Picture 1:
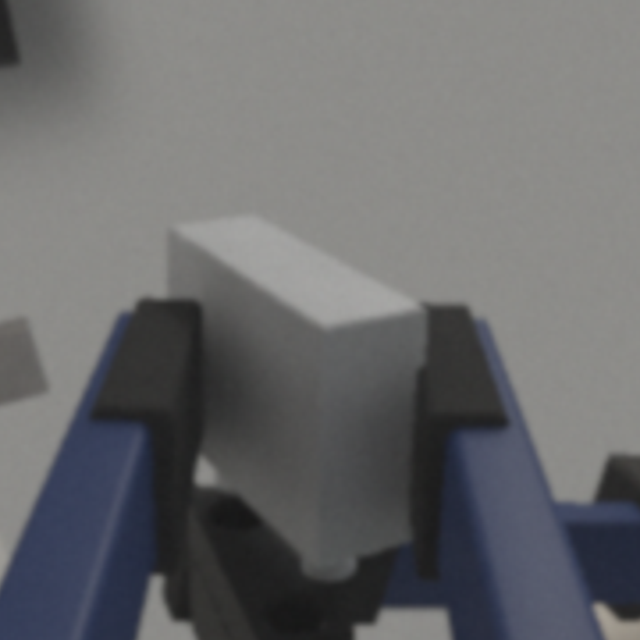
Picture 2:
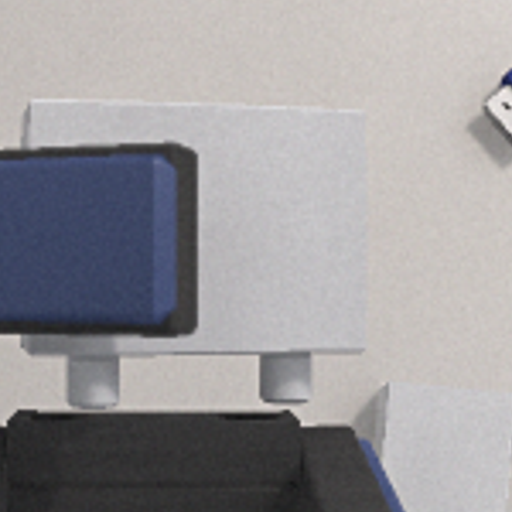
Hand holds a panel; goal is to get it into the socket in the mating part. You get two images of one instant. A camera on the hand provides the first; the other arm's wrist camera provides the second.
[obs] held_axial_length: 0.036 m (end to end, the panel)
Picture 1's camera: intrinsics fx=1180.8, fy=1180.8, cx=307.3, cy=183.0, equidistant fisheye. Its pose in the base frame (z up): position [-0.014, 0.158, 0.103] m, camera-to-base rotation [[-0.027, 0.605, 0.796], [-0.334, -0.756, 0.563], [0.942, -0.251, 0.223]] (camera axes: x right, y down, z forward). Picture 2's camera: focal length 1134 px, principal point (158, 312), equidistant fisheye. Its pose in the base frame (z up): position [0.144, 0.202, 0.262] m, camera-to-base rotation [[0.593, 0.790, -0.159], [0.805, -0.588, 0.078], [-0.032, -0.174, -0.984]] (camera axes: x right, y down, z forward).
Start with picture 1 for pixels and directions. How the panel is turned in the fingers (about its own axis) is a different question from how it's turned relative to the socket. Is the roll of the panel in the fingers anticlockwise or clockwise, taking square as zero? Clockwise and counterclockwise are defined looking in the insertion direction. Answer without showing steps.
Anticlockwise
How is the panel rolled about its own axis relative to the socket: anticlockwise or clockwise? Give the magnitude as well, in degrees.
11° anticlockwise
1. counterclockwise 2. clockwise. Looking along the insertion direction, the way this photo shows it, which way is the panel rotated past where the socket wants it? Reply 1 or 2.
1
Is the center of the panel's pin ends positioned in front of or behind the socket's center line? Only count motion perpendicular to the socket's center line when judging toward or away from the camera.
Behind
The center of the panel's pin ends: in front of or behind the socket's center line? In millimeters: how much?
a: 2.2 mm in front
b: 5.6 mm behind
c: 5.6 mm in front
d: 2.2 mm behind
b
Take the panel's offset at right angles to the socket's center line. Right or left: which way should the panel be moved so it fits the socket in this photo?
left
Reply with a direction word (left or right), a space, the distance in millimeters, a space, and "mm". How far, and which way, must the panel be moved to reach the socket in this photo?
left 2.1 mm
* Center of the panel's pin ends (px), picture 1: (280, 525)
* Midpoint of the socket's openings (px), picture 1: (264, 559)
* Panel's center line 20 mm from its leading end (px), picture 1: (282, 387)
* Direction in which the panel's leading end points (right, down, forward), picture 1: [-0.02, 0.97, 0.25]
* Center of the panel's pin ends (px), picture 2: (191, 404)
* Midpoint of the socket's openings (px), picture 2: (153, 416)
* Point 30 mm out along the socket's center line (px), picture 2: (153, 179)
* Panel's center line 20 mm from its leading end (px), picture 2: (191, 242)
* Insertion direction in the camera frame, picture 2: [0.00, 1.00, 0.03]
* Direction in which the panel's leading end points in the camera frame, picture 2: [0.00, 1.00, 0.03]
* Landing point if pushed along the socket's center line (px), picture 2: (191, 419)
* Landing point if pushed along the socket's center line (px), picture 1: (280, 537)
